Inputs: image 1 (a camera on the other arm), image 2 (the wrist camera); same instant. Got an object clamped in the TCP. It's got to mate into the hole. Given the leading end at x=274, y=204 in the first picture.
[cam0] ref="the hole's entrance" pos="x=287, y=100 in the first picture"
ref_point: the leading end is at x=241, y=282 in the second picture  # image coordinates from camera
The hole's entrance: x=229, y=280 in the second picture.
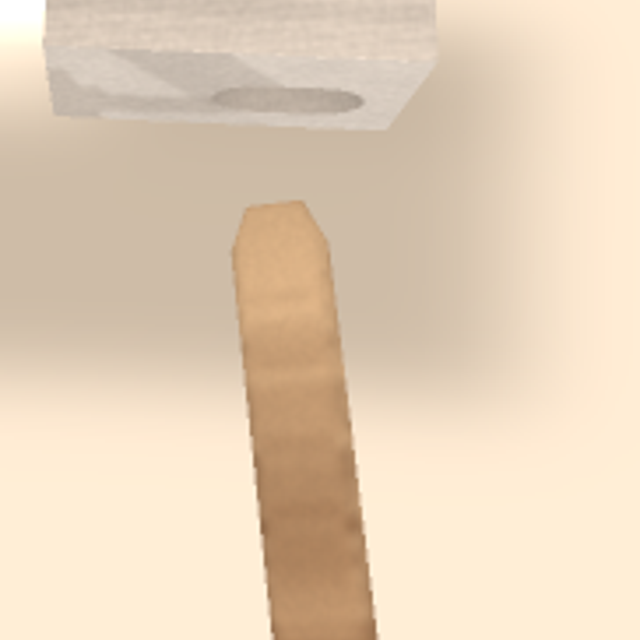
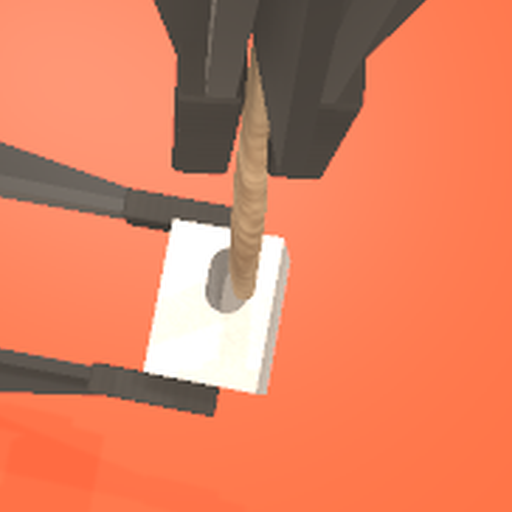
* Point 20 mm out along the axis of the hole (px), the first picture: x=286, y=318
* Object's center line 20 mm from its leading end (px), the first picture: x=300, y=426
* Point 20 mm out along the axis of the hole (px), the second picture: x=219, y=269
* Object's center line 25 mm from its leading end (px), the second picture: x=244, y=252
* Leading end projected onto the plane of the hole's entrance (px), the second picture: x=244, y=286
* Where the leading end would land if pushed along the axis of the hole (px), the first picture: x=275, y=110
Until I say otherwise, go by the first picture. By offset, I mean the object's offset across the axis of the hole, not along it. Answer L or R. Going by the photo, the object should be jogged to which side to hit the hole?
R
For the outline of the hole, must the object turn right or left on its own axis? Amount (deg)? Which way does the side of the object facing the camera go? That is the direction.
Right, 20.2 degrees
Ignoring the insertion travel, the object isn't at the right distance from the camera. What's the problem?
It's too far from the camera.
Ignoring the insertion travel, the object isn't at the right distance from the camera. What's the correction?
Bring it closer to the camera.
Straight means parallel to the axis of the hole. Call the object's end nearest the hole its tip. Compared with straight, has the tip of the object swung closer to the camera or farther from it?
closer
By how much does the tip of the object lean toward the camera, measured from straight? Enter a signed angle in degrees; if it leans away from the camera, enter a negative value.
5.1°
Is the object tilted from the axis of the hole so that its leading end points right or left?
Left
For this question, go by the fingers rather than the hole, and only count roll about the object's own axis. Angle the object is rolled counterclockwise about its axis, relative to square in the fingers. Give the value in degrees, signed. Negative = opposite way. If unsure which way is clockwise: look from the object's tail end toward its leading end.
11.6
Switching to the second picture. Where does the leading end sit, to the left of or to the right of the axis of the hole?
Right
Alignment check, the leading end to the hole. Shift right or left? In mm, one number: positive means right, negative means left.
-3
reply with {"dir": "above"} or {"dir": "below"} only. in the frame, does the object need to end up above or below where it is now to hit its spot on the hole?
{"dir": "above"}
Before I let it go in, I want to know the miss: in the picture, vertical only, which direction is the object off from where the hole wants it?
Down
